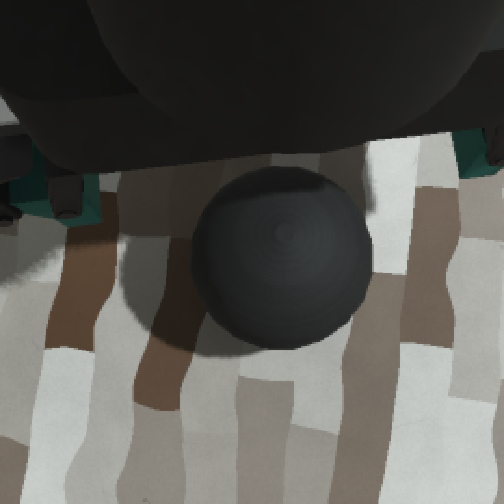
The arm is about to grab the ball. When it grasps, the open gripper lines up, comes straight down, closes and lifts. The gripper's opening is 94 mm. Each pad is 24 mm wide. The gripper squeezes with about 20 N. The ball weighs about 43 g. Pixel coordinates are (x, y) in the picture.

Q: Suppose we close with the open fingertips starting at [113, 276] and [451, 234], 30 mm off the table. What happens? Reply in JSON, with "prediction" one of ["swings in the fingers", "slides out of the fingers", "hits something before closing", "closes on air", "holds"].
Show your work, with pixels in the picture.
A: Way in: clear.
The fingers overlap it by 21 mm from their tips.
Width at the pads: 50 mm
Once gripped, the pads press on it about 10° from head-on.
Weight: about 43 g
Center of mass: [281, 258], 1 mm horizontally from the middle of where it's gripped
The pads can hold that.
Answer: {"prediction": "holds"}
